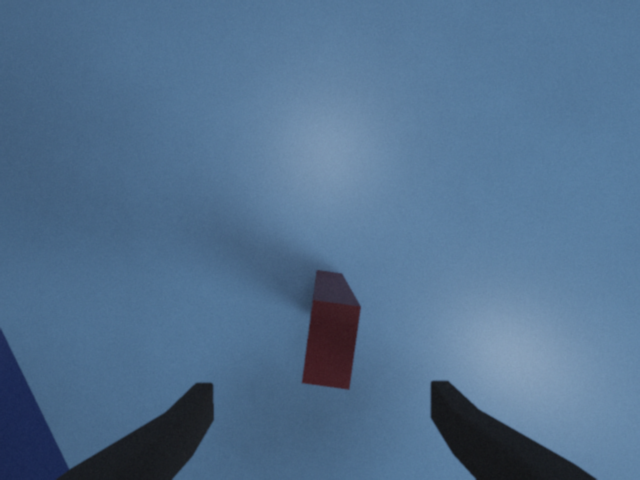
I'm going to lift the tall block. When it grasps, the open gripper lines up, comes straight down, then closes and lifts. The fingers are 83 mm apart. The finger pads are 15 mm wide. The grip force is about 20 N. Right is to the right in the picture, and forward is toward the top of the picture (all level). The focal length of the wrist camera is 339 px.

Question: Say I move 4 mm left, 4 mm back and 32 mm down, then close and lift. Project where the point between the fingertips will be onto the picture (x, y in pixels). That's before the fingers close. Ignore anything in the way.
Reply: [312, 375]

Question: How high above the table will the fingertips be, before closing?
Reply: 98 mm

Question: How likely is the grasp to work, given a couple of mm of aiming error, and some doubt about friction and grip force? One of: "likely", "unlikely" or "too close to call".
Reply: too close to call
